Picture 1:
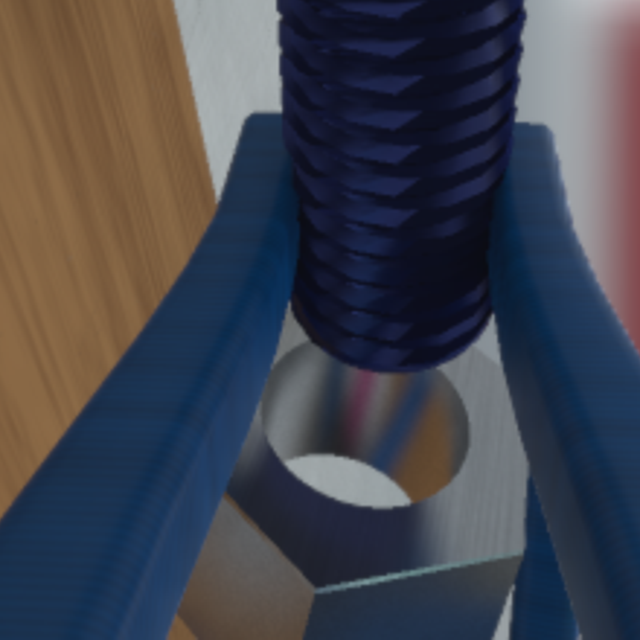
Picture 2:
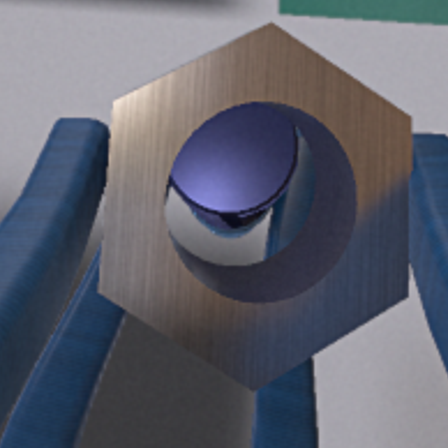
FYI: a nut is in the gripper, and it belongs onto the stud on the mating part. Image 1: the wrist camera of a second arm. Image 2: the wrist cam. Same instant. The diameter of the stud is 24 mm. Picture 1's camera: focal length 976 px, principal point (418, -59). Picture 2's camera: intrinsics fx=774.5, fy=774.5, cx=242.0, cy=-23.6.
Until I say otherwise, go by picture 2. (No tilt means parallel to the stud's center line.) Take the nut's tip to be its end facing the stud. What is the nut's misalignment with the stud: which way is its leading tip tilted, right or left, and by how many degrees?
Left, 8.8 degrees
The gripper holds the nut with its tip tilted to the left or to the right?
The tip is tilted to the left.
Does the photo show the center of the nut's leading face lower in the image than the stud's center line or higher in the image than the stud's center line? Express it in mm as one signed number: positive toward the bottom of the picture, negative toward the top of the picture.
7.0
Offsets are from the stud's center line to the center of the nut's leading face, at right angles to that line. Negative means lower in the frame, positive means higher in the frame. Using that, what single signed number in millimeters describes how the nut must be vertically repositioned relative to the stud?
+7.0 mm
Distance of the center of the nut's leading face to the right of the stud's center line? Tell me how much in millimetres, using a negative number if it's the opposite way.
1.1
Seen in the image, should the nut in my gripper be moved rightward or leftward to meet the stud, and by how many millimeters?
Leftward, 1.1 mm
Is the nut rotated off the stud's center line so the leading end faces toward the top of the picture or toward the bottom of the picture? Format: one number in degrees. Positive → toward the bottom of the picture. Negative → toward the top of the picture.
-10.9
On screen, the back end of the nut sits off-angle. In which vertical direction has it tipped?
Down
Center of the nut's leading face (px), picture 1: (366, 411)
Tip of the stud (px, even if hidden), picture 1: (394, 290)
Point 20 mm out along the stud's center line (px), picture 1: (390, 405)
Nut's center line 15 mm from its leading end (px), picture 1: (340, 507)
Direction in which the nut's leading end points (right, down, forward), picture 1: [0.22, -0.92, -0.33]
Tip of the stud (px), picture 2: (229, 144)
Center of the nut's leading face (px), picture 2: (236, 181)
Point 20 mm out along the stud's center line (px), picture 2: (229, 126)
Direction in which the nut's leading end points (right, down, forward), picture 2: [-0.17, 0.14, 0.98]
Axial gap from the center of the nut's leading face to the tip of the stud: 12.3 mm
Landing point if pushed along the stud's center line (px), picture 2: (236, 187)
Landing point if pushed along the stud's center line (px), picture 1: (367, 337)
